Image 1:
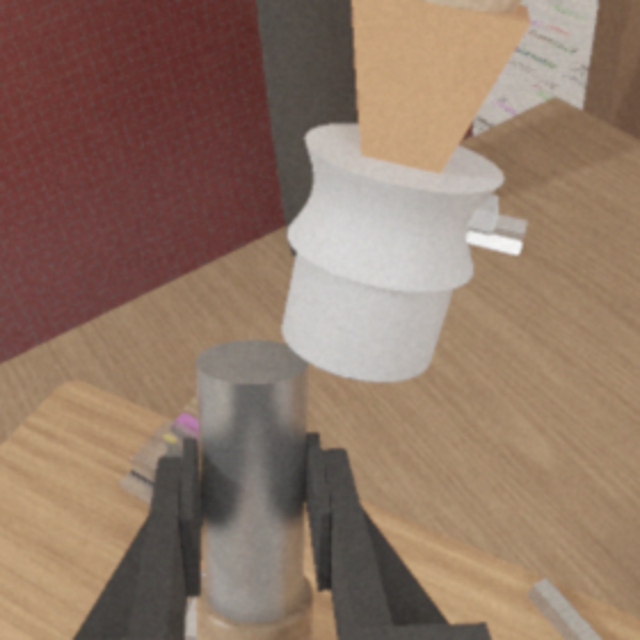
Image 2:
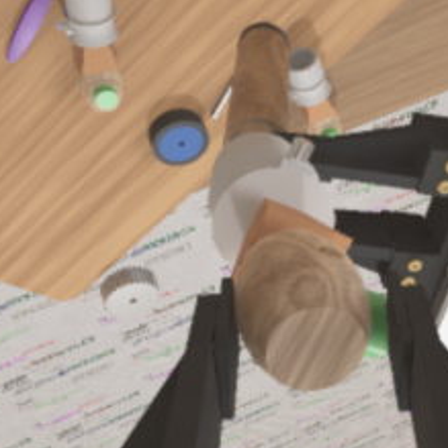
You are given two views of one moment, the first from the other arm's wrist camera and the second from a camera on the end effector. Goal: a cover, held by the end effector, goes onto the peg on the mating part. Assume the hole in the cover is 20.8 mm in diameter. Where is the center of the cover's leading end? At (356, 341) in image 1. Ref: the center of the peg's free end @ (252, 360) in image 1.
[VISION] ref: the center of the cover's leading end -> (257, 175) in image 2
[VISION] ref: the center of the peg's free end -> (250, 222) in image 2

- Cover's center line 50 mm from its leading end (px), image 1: (433, 41)
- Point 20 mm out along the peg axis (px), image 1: (251, 249)
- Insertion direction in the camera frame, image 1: [0.01, 0.89, 0.45]
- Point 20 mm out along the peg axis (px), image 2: (248, 261)
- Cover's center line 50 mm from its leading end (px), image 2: (284, 255)
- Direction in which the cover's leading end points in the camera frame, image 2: [-0.21, -0.45, 0.87]
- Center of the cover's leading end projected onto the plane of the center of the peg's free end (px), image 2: (257, 171)
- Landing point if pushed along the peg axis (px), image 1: (355, 356)
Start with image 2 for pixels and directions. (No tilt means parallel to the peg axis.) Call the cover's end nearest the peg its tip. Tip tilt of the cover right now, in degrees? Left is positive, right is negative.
+8°
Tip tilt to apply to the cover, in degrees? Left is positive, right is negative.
-8°
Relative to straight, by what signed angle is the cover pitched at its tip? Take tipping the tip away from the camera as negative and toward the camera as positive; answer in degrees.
-8°
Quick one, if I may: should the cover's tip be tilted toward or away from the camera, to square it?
Toward
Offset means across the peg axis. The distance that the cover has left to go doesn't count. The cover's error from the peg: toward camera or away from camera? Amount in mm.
Toward camera, 18.5 mm.
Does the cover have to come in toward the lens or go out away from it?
out
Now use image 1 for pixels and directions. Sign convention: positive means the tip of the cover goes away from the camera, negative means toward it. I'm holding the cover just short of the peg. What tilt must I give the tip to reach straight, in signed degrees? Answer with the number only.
-7
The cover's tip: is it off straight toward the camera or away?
Away, by 7°.
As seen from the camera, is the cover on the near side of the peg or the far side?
far
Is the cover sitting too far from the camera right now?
Yes
